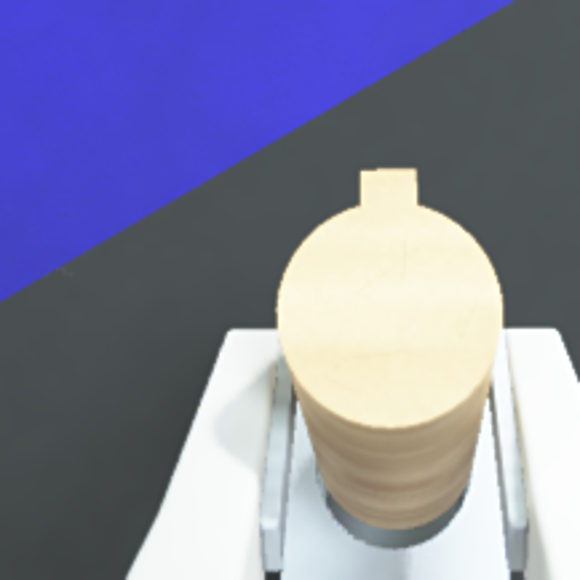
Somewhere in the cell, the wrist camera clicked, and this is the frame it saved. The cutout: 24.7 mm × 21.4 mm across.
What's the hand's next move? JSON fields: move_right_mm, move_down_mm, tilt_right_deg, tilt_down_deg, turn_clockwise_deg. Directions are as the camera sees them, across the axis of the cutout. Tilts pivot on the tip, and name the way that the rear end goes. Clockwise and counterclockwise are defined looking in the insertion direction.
{"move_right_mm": -0.2, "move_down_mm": 0.0, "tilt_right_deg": 1, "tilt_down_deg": 0, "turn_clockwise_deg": 0}
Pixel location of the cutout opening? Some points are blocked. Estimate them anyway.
(394, 463)
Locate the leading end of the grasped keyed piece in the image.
(395, 440)
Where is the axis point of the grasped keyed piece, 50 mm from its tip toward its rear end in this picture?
(390, 322)
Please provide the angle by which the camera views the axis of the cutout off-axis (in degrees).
11°
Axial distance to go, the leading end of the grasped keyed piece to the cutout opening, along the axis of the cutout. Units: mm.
Unclear from nearly end-on: roughly 3 to 23 mm. A side view would settle it.
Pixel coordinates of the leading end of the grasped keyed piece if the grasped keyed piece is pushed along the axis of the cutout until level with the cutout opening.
(395, 463)
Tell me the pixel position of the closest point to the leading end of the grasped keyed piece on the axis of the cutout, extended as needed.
(394, 440)
